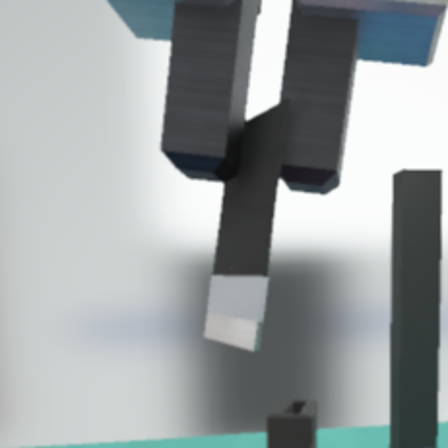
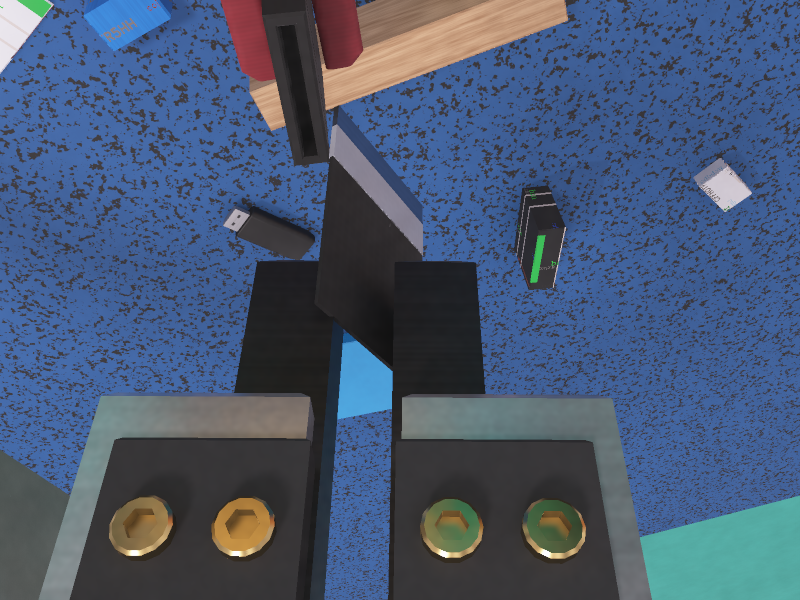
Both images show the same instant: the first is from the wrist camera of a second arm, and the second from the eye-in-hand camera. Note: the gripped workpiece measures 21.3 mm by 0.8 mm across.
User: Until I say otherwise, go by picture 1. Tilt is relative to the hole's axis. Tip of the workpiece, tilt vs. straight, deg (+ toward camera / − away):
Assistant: -4°
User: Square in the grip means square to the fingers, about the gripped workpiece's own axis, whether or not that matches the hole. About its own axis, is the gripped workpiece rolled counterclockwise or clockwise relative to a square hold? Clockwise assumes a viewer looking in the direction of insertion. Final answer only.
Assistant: Counterclockwise
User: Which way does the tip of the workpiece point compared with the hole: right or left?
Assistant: Left
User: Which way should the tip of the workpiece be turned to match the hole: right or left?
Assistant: Right
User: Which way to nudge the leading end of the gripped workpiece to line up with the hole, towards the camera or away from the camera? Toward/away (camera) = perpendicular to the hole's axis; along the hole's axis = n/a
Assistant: Towards
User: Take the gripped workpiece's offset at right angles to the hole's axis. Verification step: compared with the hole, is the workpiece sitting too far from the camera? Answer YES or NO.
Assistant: YES
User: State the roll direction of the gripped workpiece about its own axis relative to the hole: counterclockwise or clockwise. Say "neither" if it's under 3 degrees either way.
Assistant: Counterclockwise
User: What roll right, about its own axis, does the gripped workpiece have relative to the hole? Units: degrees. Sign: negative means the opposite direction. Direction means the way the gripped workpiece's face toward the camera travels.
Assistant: 30
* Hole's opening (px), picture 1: (295, 406)
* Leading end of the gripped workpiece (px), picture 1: (229, 343)
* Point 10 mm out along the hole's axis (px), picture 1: (296, 335)
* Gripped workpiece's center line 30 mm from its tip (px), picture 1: (254, 136)
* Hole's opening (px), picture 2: (299, 97)
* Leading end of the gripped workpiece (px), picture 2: (381, 159)
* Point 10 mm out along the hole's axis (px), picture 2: (302, 145)
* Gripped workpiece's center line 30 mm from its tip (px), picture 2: (374, 332)
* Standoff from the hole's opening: 9 mm
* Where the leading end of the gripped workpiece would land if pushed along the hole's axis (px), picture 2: (375, 118)
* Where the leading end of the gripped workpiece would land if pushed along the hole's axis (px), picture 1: (229, 402)
